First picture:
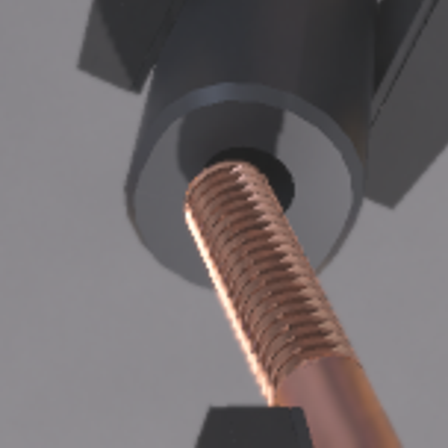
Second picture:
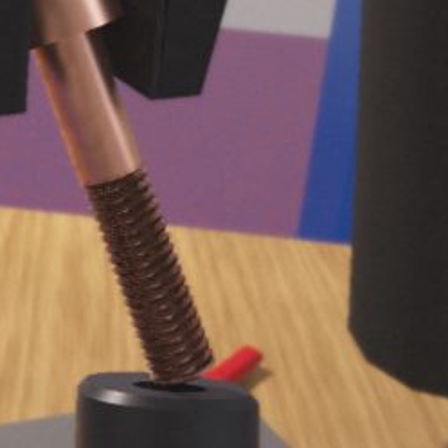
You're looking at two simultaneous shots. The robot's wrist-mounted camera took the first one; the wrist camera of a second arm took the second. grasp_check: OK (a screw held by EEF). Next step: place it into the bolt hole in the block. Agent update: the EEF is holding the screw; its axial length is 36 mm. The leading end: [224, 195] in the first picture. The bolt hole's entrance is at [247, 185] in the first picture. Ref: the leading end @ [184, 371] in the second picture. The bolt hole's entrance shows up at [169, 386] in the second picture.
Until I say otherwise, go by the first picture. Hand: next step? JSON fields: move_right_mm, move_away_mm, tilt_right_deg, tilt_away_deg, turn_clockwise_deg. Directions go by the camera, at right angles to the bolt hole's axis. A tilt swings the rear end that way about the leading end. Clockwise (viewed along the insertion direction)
{"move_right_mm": 1.4, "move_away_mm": -0.2, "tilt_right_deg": -24, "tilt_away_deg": 3, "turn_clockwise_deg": 0}
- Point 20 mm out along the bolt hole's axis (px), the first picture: [211, 414]
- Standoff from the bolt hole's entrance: 1 mm
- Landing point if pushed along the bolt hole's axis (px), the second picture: [183, 386]
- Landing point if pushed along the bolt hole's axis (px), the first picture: [226, 183]
